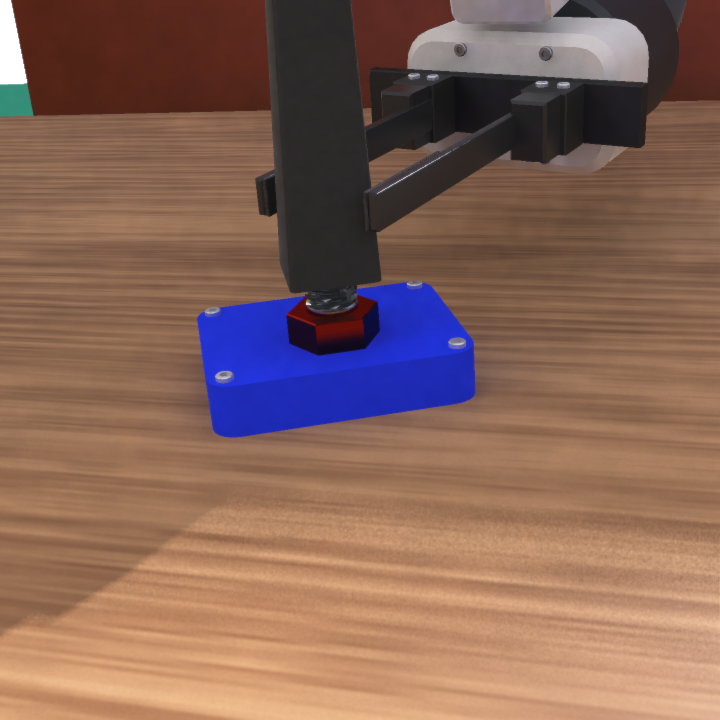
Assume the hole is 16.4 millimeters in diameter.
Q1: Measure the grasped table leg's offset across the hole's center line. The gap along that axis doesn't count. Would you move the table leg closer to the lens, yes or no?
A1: No

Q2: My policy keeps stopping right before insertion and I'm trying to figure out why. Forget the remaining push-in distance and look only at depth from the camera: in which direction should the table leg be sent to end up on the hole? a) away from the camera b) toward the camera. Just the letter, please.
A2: a

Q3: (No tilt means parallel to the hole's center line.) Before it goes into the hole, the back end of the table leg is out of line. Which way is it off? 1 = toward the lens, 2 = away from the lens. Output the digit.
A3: 1

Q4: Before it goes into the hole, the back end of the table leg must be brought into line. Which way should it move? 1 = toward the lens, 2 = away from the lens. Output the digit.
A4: 2

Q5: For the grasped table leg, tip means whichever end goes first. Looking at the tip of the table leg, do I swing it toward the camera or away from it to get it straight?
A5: Toward
